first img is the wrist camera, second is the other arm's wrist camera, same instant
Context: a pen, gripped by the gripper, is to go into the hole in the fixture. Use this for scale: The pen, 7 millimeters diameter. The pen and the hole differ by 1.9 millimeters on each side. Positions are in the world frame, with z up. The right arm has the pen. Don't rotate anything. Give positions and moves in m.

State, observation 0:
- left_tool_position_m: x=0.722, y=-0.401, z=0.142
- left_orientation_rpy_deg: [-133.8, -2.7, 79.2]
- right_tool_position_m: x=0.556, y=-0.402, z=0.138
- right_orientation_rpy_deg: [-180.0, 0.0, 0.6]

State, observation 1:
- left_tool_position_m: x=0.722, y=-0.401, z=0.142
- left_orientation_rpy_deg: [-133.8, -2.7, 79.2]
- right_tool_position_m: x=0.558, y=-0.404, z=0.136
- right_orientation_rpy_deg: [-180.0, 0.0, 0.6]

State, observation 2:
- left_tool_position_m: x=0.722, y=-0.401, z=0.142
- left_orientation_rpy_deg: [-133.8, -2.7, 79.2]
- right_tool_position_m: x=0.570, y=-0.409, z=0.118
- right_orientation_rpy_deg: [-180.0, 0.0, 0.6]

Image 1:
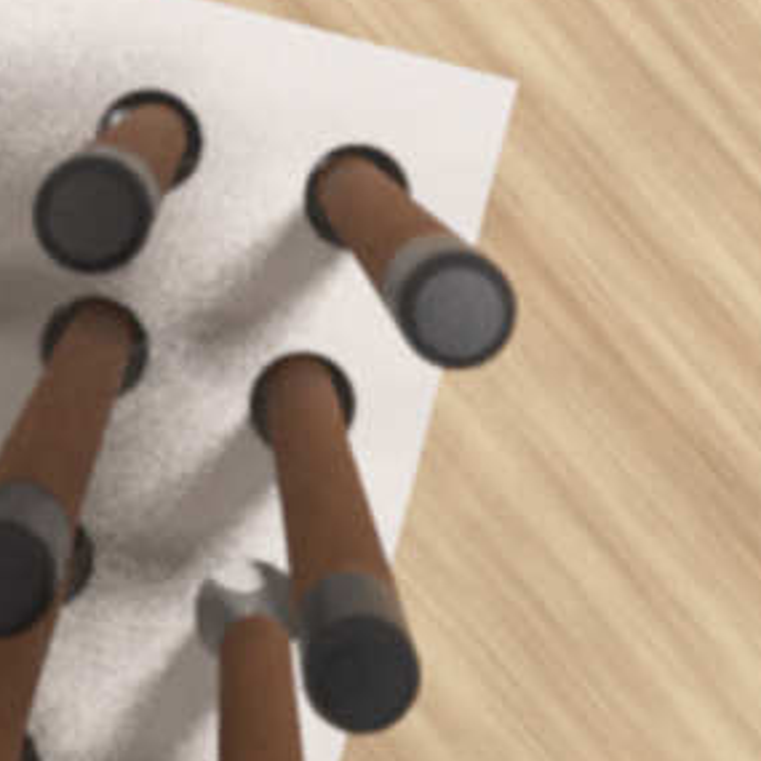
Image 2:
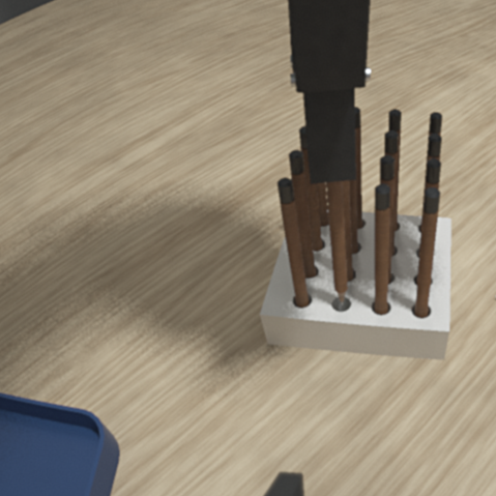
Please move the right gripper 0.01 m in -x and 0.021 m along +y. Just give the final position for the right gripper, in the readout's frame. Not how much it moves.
x=0.560, y=-0.388, z=0.118
